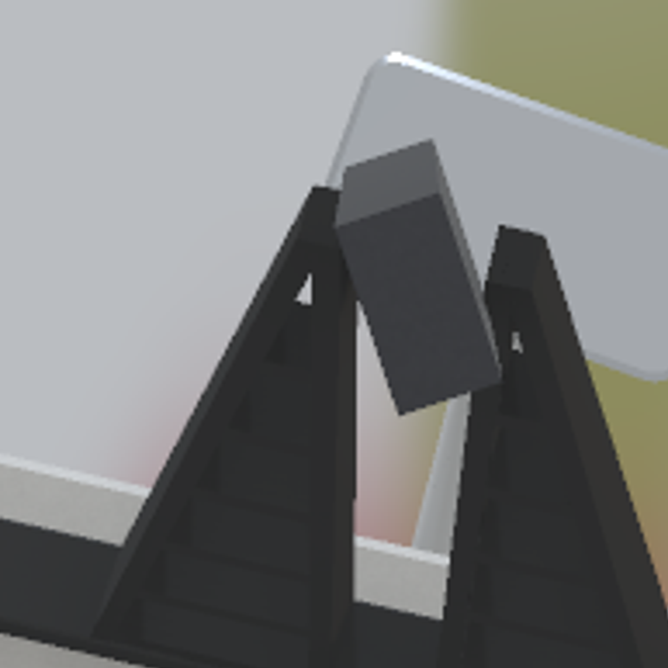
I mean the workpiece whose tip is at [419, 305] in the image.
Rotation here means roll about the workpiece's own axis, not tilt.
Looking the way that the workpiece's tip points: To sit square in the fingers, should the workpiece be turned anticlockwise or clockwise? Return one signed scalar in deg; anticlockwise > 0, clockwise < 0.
30
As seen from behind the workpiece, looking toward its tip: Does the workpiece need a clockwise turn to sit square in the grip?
no
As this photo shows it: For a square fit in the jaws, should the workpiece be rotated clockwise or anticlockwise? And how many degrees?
30 deg clockwise
